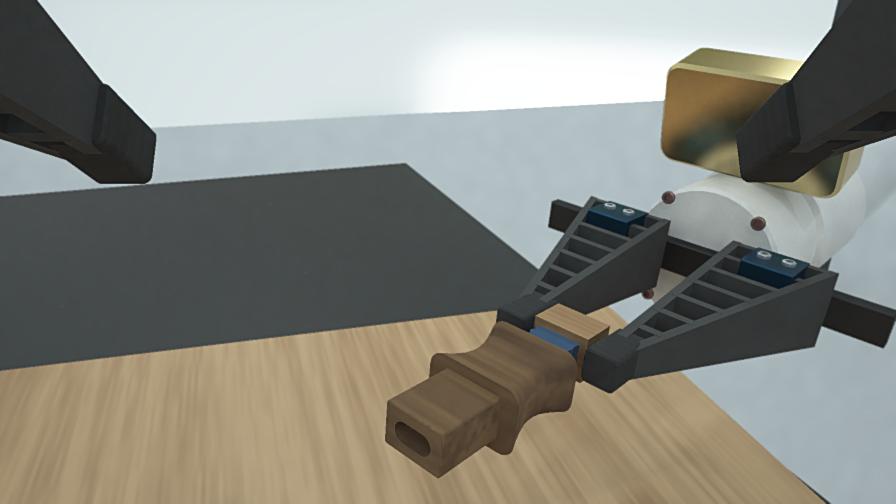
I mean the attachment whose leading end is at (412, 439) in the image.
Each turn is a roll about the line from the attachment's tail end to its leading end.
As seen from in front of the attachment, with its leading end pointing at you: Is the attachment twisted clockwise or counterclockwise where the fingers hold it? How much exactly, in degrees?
0.1° clockwise
